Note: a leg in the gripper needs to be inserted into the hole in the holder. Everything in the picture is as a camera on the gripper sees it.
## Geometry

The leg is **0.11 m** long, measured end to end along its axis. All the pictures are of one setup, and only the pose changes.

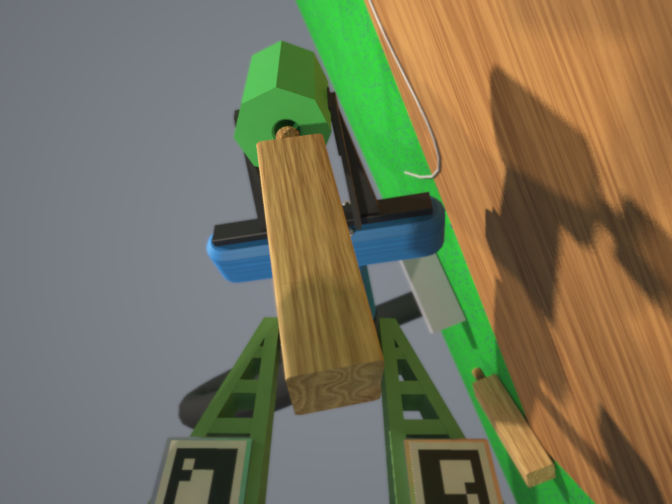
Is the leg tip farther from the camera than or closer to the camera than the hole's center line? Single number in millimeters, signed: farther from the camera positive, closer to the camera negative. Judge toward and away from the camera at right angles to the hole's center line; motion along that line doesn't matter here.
-0.2

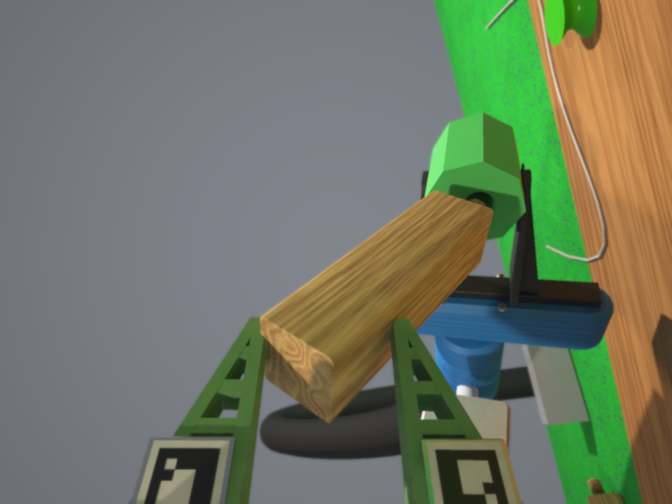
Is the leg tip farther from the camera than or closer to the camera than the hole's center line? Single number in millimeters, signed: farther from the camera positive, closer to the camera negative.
1.2

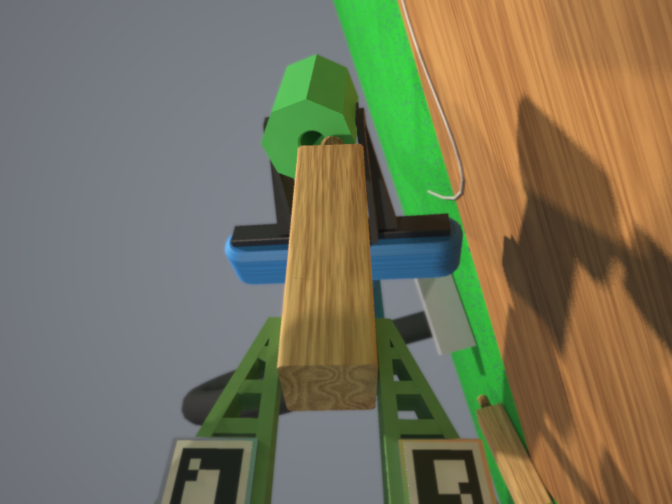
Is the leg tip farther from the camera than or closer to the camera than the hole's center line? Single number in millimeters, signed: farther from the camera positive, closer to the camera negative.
-1.5
